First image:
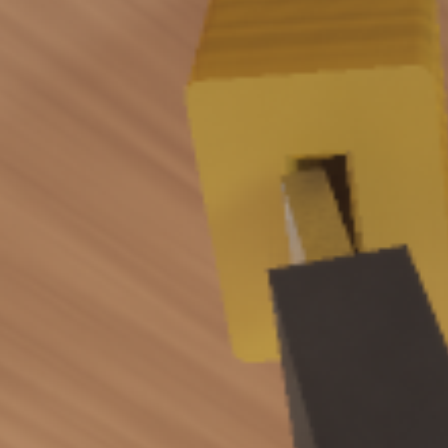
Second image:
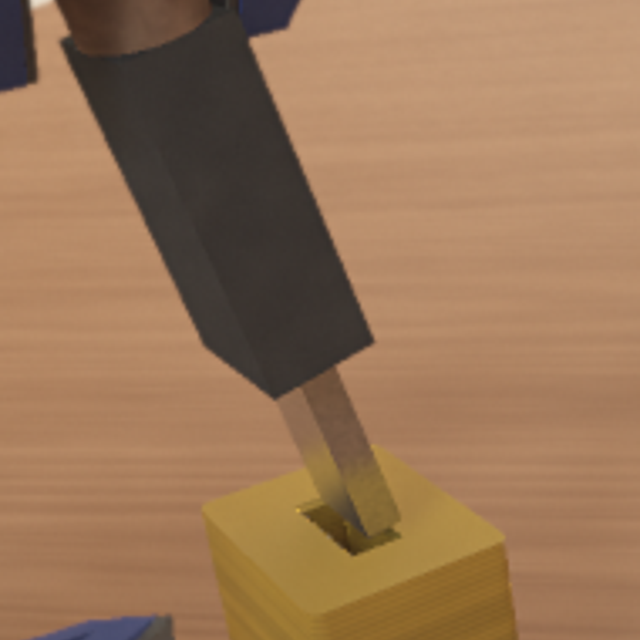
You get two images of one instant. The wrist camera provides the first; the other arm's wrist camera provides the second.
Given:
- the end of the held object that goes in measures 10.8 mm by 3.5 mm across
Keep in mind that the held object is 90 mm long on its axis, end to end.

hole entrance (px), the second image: (346, 521)

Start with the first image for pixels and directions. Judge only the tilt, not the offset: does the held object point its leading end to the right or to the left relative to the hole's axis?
left

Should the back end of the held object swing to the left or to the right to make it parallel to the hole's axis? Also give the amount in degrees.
13° left
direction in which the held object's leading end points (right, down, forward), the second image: [0.31, 0.83, 0.47]

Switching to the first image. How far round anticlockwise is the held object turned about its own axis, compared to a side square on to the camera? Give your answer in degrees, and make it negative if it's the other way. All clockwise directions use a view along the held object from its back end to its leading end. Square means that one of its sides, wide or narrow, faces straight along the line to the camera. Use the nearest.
-9
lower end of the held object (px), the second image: (361, 510)
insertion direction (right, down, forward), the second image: [0.11, 0.91, 0.40]
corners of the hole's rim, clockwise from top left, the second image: (301, 507), (340, 493), (395, 536), (354, 552)
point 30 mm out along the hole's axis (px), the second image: (289, 205)
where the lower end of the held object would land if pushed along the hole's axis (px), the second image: (362, 516)
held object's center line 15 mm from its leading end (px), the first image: (342, 331)
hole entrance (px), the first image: (328, 222)
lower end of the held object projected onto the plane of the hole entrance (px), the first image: (308, 223)

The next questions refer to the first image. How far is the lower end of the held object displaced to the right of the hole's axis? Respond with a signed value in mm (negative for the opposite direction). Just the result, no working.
-1.5

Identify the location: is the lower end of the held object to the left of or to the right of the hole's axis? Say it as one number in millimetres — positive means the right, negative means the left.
-1.5
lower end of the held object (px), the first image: (308, 227)
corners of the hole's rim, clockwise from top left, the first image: (293, 162), (344, 158), (360, 279), (312, 283)
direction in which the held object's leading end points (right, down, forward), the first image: [-0.25, -0.56, 0.79]

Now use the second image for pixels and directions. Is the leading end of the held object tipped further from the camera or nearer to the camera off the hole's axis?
further

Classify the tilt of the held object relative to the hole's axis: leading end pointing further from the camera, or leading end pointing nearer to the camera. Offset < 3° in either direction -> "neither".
further
